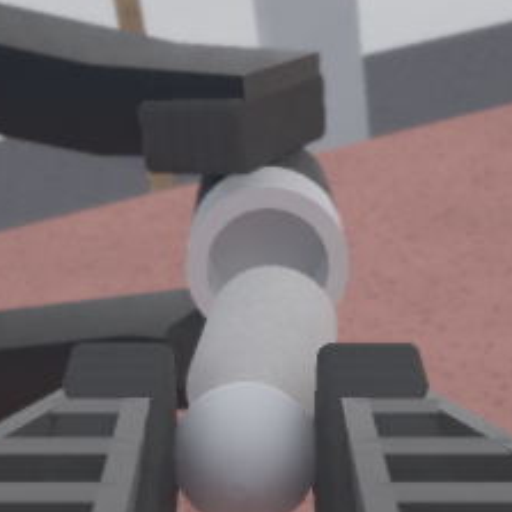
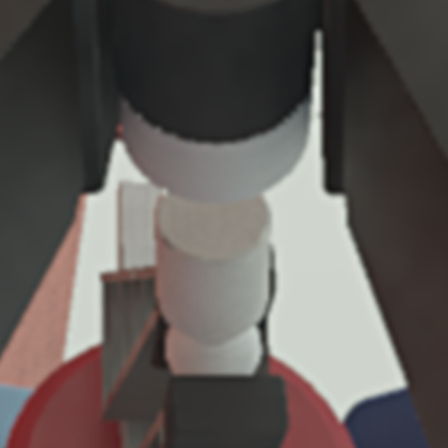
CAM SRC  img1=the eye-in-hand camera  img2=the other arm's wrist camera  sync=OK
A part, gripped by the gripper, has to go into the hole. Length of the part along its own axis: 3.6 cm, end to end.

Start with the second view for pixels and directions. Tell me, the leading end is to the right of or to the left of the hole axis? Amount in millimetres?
Left, 0.3 mm
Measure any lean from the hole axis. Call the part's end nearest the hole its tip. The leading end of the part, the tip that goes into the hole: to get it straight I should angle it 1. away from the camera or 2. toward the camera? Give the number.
2
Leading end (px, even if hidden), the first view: [273, 326]
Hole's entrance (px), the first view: [267, 268]
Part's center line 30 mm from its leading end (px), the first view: [245, 457]
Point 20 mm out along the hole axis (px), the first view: [271, 327]
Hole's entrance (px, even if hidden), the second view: [215, 123]
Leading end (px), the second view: [212, 213]
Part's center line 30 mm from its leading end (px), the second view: [213, 349]
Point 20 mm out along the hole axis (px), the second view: [215, 220]
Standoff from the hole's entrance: 18.9 mm
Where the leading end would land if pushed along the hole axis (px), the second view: [212, 121]
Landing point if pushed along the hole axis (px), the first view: [269, 270]
